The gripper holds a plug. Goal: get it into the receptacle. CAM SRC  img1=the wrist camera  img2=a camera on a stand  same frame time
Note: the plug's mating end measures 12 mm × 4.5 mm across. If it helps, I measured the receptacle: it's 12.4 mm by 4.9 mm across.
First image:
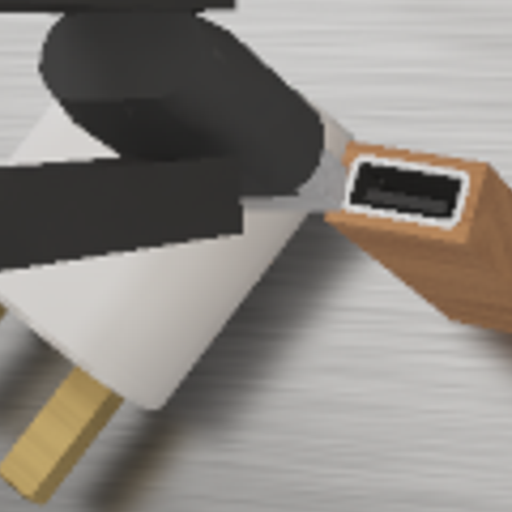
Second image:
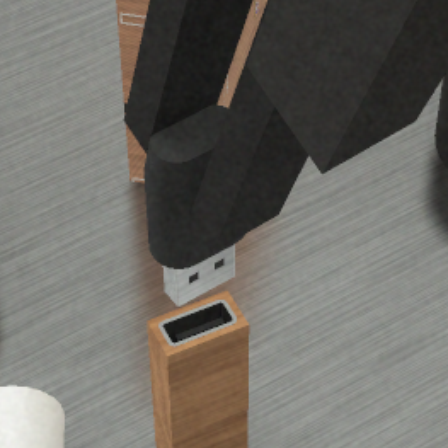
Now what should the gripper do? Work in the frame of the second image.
Turn the plug 9° clockwise, as seen from its tail end. Shift the plug 0.5 mm left and 7.7 mm to the far side. Then guide it straight in.
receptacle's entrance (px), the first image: (405, 191)
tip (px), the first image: (290, 189)
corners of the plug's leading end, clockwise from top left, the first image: (238, 168), (349, 168), (343, 211), (231, 211)
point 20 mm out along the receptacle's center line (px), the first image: (336, 127)
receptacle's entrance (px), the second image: (197, 322)
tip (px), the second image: (199, 284)
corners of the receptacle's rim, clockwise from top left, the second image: (161, 325), (222, 302), (233, 320), (173, 343)
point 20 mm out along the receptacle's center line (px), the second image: (195, 252)
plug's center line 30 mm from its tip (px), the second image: (196, 162)
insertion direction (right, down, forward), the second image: [0.04, 0.63, 0.78]
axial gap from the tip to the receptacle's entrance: 20.5 mm
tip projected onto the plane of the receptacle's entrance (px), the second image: (201, 355)
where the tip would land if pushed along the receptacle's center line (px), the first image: (365, 250)
